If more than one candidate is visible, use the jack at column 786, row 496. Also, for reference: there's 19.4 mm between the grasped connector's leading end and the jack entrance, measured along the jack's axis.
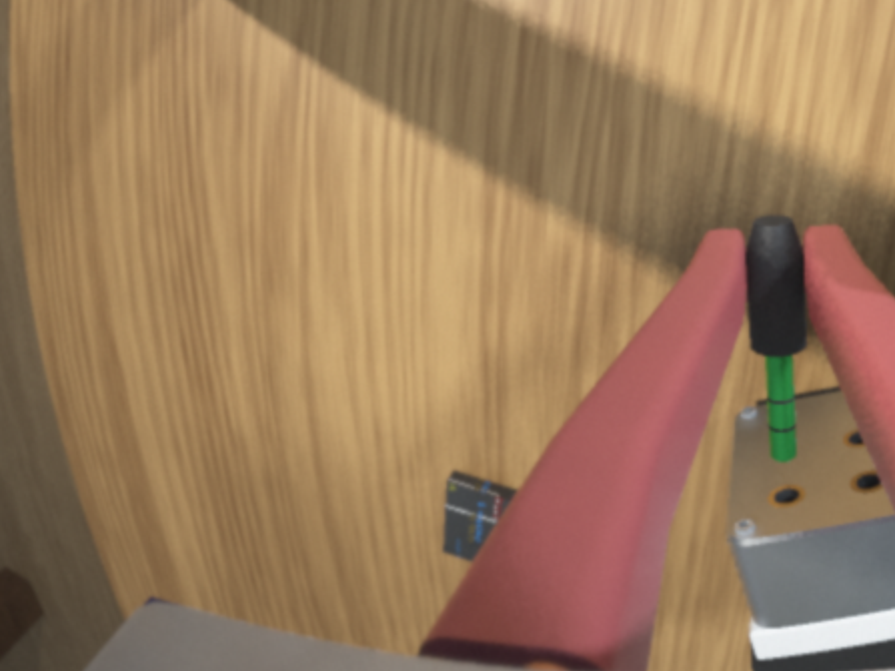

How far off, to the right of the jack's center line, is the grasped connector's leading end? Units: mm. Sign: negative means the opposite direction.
1

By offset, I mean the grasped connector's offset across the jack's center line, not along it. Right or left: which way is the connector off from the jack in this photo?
It's off to the right.

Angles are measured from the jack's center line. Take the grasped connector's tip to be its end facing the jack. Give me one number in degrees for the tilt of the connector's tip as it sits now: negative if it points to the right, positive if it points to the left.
+9°

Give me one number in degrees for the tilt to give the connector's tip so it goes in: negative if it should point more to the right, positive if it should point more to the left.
-9°

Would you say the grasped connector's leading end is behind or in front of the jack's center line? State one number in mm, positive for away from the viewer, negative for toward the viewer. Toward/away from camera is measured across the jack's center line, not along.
-11

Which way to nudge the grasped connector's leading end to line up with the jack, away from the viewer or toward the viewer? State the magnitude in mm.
away, 11 mm

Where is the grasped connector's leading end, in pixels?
(783, 457)

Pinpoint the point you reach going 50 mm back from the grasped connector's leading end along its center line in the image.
(774, 259)

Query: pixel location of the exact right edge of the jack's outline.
(799, 493)

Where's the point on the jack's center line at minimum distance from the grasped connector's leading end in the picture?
(771, 435)

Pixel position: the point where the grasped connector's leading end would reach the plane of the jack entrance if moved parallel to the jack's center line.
(798, 519)

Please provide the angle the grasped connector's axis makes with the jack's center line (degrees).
9°
